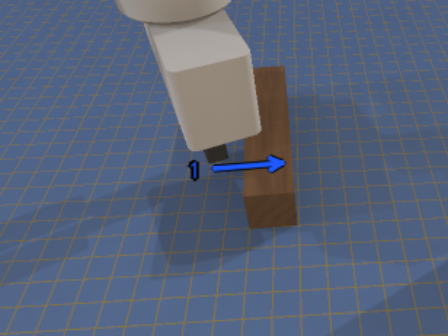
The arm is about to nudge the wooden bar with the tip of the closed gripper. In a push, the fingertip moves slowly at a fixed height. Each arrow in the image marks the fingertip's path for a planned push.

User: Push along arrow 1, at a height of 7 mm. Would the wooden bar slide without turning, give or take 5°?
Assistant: No
